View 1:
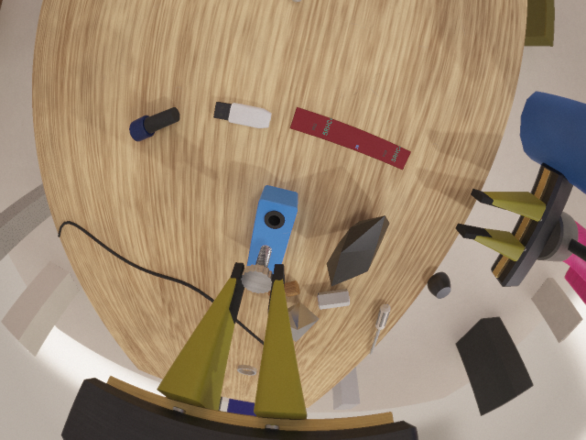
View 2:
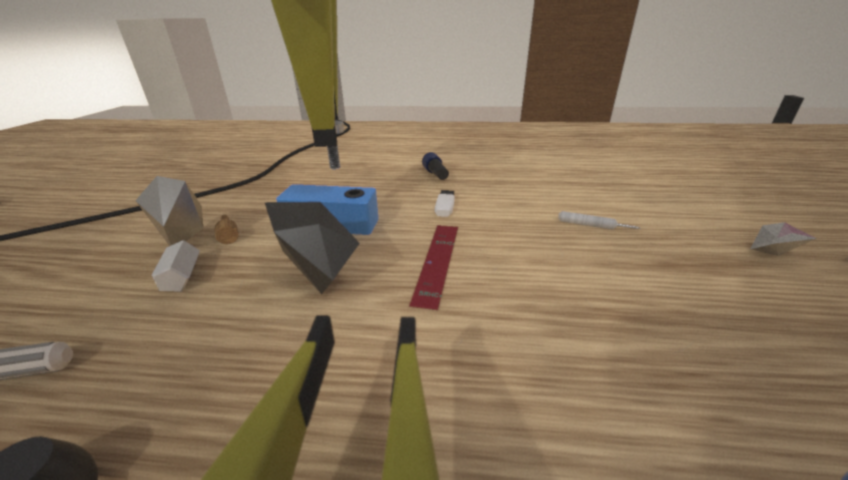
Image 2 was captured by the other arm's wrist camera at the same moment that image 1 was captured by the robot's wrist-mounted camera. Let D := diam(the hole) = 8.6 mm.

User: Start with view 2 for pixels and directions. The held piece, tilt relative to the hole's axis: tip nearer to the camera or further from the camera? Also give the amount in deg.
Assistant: nearer, 3°

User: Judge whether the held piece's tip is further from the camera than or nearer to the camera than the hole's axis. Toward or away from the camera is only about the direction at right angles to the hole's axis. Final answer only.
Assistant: further
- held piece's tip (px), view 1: [266, 249]
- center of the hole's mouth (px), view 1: [274, 220]
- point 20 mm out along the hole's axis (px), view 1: [270, 236]
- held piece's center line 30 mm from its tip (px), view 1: [257, 281]
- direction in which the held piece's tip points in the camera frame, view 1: [0.08, -0.51, 0.86]
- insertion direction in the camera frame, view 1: [0.04, -0.50, 0.86]
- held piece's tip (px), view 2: [335, 167]
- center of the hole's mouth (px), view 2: [354, 192]
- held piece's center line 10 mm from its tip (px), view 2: [333, 154]
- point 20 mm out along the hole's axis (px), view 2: [351, 166]
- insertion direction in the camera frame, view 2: [0.02, 0.85, 0.52]
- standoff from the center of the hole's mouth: 18.3 mm
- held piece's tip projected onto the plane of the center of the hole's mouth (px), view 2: [338, 191]
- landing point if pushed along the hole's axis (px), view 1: [269, 234]

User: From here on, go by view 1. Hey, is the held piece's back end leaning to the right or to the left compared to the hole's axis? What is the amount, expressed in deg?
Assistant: left, 3°
